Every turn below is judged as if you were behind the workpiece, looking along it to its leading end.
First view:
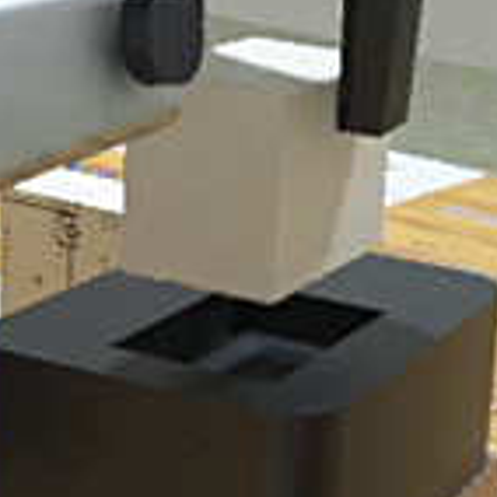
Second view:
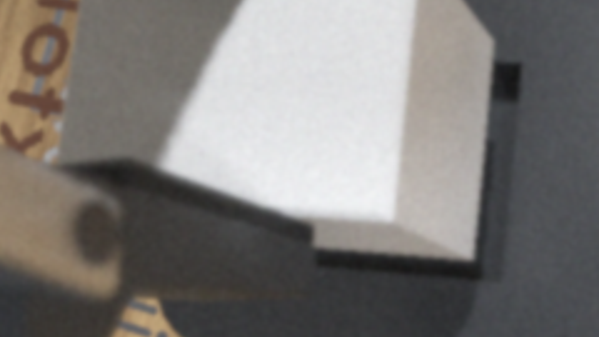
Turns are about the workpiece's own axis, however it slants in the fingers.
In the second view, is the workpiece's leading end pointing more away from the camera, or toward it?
away
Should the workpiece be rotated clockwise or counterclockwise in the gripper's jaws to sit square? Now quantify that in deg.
counterclockwise, 6.7 deg
